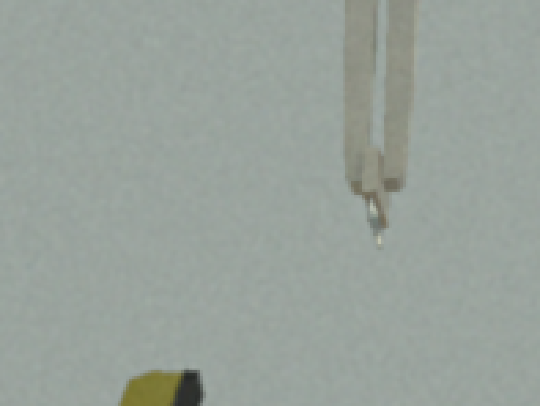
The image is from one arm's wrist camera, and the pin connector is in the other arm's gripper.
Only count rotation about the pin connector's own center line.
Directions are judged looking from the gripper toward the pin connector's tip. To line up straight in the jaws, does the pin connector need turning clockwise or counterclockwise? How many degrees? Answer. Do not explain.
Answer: counterclockwise, 5°

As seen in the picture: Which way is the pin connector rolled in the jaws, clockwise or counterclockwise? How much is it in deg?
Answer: counterclockwise, 5°
